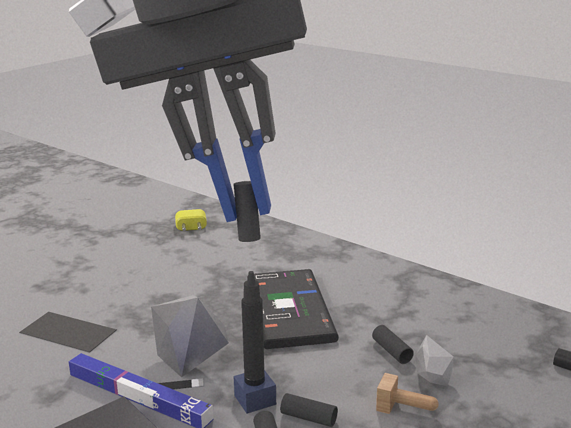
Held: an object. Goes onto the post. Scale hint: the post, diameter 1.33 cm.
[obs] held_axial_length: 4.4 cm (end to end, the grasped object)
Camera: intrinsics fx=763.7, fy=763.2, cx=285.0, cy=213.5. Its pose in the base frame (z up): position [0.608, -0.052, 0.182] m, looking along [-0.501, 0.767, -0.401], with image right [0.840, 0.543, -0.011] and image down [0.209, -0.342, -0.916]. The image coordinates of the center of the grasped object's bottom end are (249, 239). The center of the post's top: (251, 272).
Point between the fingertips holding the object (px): (249, 213)
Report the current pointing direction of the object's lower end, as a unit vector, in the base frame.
[0.17, -0.14, -0.98]
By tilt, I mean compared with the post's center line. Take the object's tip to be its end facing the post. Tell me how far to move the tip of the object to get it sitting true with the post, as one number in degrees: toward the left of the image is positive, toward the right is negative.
3°
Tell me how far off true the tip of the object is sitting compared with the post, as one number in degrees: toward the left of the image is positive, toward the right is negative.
-3°
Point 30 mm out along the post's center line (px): (249, 237)
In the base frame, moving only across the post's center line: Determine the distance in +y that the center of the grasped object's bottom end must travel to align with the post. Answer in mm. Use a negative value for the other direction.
3.6
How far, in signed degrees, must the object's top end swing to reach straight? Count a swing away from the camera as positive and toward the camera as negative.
-12°
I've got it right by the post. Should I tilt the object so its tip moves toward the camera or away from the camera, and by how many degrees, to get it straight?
Tip away from the camera, 12°
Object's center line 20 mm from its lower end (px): (247, 213)
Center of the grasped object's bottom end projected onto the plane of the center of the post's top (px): (250, 274)
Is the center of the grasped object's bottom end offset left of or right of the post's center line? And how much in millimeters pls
0.2 mm left
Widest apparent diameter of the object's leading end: 22 px
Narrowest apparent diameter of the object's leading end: 5 px
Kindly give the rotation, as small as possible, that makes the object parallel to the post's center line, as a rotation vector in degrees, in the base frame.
[8, 10, 0]
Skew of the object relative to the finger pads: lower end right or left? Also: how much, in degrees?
8 degrees left
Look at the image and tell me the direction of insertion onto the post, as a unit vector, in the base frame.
[0.00, 0.00, -1.00]
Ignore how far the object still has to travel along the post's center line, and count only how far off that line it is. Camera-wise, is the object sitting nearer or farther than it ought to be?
nearer
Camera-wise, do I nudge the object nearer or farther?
farther
